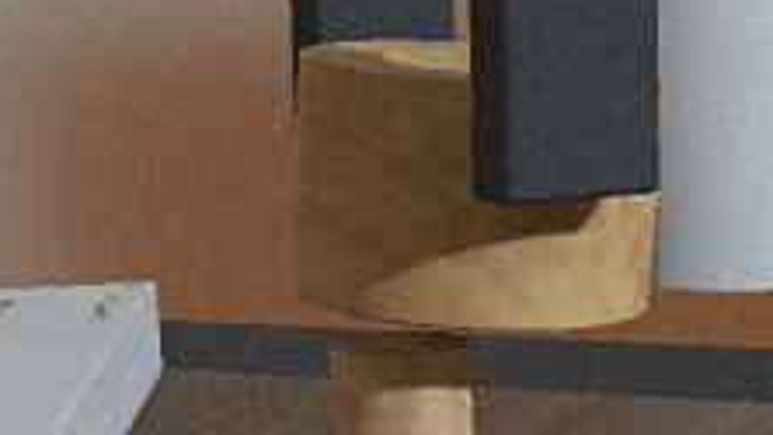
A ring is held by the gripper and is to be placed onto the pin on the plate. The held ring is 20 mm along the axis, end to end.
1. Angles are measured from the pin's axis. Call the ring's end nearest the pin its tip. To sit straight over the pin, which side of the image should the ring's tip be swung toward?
Right
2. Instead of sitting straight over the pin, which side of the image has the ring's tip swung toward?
Left
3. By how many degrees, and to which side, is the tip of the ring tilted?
6° to the left
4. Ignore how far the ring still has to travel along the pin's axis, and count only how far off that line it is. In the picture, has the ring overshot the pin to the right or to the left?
It has overshot to the right.
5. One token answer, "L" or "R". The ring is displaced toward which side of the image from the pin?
R
